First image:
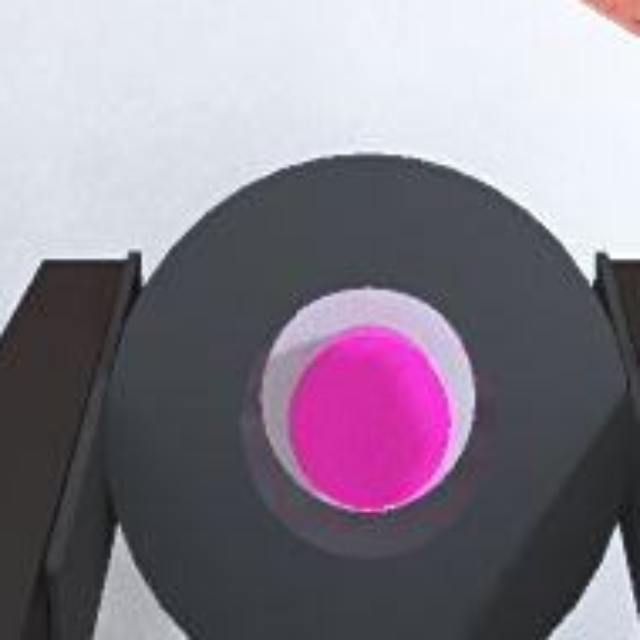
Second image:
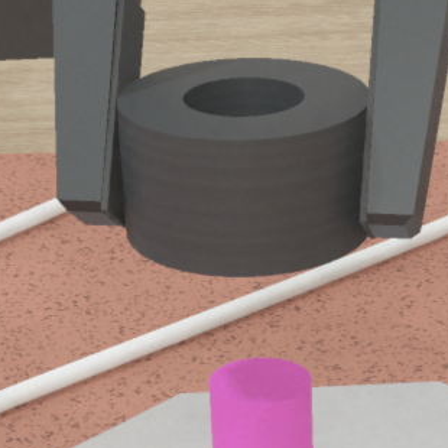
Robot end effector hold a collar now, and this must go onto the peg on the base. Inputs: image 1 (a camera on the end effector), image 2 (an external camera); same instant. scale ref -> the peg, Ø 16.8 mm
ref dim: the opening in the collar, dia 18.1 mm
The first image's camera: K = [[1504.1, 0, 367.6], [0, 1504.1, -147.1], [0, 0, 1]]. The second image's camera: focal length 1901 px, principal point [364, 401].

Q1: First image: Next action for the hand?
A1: Move the collar 4.7 mm down in the image. Then slide it straight on.
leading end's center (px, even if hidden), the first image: [368, 396]
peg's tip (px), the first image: [369, 421]
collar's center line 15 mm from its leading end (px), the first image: [368, 412]
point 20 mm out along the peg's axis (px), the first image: [369, 443]
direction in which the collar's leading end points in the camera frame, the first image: [0.00, 0.27, 0.96]
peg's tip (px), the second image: [260, 380]
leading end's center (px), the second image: [249, 228]
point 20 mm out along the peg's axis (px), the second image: [255, 267]
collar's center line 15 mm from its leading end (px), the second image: [245, 135]
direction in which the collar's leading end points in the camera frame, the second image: [0.01, 0.88, 0.47]
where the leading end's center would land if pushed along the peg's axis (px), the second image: [255, 393]
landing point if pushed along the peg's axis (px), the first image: [368, 373]
